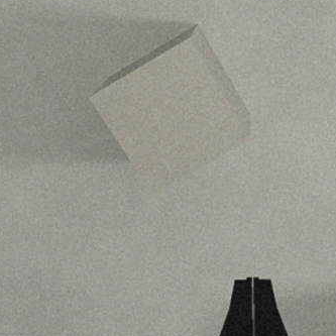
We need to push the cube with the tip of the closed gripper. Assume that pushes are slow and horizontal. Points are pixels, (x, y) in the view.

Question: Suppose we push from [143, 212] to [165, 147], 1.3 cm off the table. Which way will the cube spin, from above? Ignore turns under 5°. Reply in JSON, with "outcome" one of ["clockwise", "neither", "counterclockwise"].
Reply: {"outcome": "neither"}
